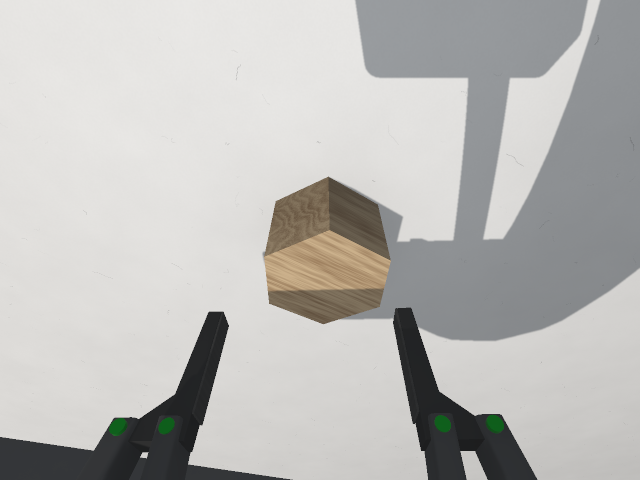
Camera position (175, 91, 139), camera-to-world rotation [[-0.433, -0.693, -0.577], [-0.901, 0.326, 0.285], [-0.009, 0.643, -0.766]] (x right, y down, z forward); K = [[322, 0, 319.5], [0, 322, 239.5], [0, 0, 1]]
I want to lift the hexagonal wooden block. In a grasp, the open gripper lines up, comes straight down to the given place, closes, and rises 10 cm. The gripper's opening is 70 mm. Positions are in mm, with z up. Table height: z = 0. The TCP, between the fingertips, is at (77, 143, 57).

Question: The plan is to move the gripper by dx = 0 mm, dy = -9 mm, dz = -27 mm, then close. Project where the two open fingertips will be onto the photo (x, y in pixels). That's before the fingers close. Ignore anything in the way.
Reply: (254, 266) and (401, 262)

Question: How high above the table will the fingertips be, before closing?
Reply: 29 mm

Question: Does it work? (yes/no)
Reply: yes

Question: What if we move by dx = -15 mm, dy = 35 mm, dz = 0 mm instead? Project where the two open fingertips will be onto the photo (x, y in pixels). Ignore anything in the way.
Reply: (184, 354) and (331, 352)

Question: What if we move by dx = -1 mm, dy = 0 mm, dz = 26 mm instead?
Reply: (211, 380) and (407, 377)

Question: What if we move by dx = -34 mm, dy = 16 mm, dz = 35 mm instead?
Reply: (224, 443) and (394, 442)

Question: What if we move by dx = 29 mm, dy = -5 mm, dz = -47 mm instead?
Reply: (222, 201) and (370, 196)

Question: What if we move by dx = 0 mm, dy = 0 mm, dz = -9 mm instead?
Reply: (230, 302) and (390, 299)

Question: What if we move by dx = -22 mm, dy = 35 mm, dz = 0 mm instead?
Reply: (195, 361) and (338, 359)

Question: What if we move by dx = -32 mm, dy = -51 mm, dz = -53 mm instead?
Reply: (356, 248) and (484, 245)

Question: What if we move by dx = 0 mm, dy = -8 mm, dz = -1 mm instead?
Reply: (242, 312) and (411, 309)
